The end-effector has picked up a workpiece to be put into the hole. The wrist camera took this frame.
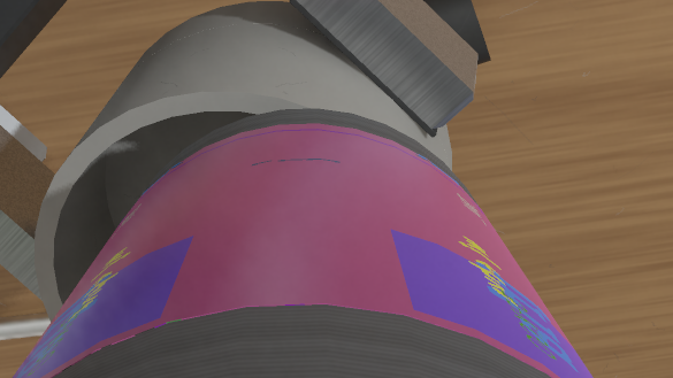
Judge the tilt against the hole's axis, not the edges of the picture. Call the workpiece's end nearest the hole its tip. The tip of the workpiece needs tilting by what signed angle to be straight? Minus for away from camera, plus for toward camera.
+17°
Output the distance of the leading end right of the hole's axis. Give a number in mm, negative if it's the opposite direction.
+8.0
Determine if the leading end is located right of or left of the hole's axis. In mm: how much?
right, 8.0 mm
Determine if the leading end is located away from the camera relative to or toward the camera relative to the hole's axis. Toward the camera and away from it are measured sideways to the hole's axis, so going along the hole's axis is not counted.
toward
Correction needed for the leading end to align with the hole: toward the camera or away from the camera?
away
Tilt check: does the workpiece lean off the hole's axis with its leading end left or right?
left
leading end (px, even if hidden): (306, 297)
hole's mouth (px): (239, 284)
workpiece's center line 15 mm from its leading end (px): (305, 346)
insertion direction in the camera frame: [0.12, -0.40, 0.91]
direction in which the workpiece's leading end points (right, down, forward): [0.00, -0.13, 0.99]
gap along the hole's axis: 7.2 mm
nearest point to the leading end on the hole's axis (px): (227, 319)
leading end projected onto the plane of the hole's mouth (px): (313, 262)
